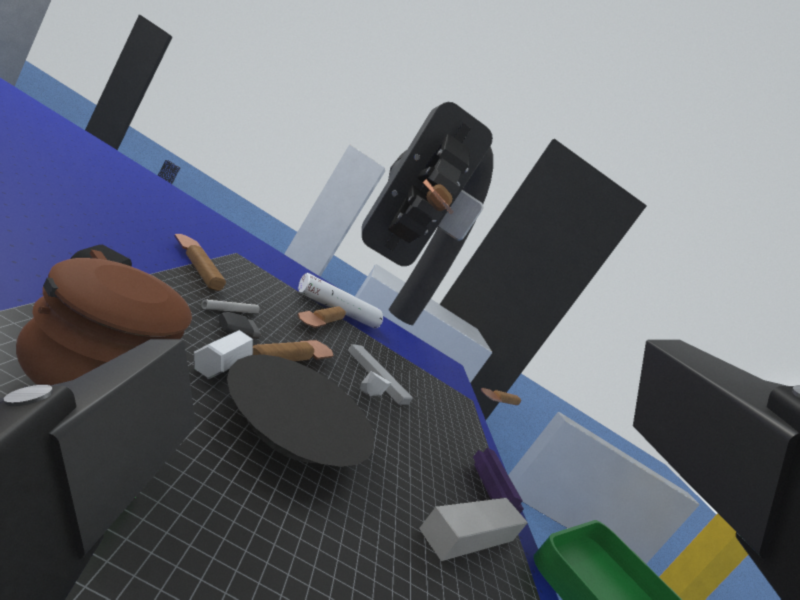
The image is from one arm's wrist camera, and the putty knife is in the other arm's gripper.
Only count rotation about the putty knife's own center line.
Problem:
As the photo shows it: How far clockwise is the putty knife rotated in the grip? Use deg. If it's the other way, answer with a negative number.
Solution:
15.5
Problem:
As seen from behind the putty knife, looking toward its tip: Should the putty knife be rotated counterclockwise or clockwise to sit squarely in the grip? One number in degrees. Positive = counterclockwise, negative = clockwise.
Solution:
-15.5
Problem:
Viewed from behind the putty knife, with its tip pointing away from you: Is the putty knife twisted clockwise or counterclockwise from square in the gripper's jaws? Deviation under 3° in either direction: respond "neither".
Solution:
Counterclockwise
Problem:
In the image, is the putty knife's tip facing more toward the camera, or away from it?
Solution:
Toward
